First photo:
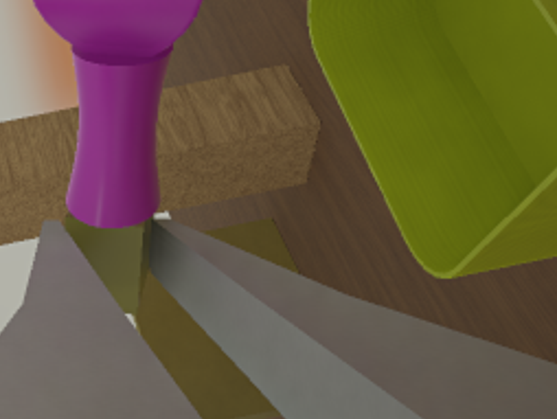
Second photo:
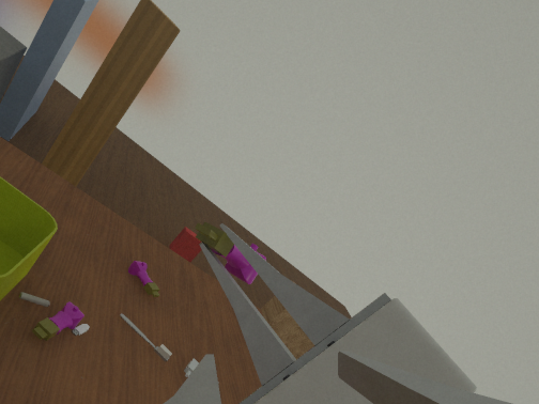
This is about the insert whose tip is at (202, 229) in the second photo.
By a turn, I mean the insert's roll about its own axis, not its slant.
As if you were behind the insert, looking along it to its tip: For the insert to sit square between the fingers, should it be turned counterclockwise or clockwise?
counterclockwise
